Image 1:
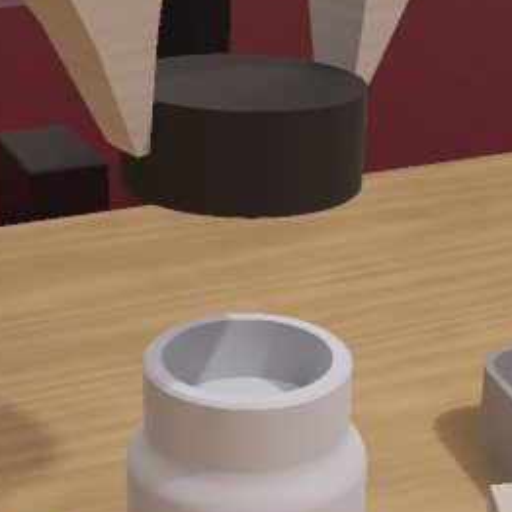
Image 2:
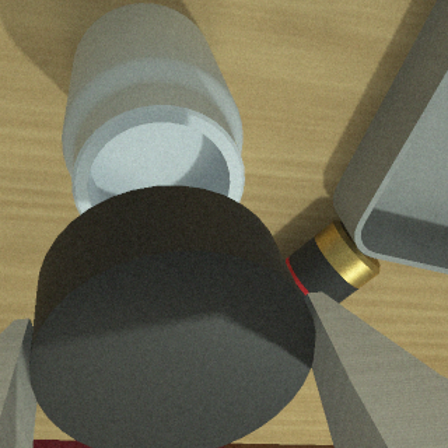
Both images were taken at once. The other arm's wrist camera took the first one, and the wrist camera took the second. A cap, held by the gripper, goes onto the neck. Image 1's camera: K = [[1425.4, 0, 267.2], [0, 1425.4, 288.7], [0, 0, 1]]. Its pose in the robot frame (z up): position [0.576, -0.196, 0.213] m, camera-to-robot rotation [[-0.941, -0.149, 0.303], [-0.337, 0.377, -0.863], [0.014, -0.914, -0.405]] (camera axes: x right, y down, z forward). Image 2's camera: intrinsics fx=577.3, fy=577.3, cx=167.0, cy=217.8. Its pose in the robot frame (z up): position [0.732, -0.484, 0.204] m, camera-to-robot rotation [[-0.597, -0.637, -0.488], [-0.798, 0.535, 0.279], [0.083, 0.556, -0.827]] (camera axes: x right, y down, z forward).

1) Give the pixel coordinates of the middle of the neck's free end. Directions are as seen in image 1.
[247, 355]
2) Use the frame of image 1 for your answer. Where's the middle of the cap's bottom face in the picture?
[239, 180]
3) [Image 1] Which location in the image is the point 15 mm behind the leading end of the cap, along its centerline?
[242, 105]
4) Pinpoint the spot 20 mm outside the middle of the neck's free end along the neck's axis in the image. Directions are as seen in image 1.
[248, 267]
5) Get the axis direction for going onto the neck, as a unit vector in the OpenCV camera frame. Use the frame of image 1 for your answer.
[-0.01, 0.91, 0.41]
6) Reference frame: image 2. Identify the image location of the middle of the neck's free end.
[159, 188]
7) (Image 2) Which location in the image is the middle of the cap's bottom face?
[162, 291]
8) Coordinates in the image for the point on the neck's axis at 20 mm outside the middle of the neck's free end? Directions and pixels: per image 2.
[165, 234]
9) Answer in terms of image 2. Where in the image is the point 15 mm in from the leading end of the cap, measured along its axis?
[172, 347]
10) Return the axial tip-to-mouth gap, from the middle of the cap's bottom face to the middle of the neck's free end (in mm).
39.1 mm
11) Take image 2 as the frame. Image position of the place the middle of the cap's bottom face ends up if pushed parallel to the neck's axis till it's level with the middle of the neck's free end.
[150, 188]
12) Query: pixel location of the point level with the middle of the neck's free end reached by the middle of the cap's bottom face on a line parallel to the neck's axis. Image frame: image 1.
[238, 358]
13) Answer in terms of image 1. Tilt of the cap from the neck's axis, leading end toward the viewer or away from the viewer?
Toward
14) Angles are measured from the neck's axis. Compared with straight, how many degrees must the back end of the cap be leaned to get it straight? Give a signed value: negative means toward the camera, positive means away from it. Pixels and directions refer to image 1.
-3°
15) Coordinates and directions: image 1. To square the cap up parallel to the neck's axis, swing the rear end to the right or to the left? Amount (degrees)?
Left, 1 degree
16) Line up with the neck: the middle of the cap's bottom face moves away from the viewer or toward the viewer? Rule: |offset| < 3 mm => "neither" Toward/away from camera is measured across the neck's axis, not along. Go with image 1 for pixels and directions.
neither
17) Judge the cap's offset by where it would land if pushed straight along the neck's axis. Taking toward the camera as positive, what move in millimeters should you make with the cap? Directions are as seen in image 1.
-1.3 mm
